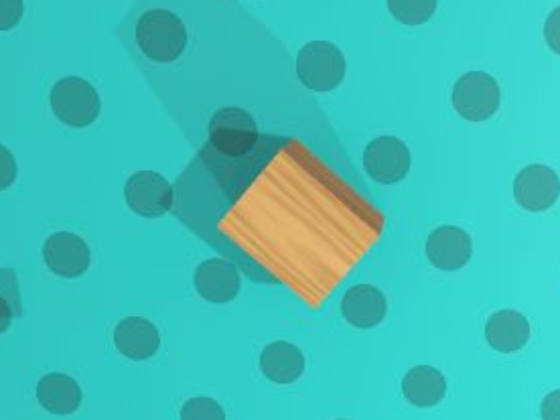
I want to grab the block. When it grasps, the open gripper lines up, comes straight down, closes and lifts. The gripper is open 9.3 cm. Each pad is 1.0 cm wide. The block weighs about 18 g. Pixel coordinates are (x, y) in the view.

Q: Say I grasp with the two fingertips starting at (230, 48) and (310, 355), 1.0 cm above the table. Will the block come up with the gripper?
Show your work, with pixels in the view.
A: Way in: clear.
The fingers overlap it by 1.8 cm from their tips.
They meet a corner or a slope.
That's too steep for friction to hold.
Answer: No.
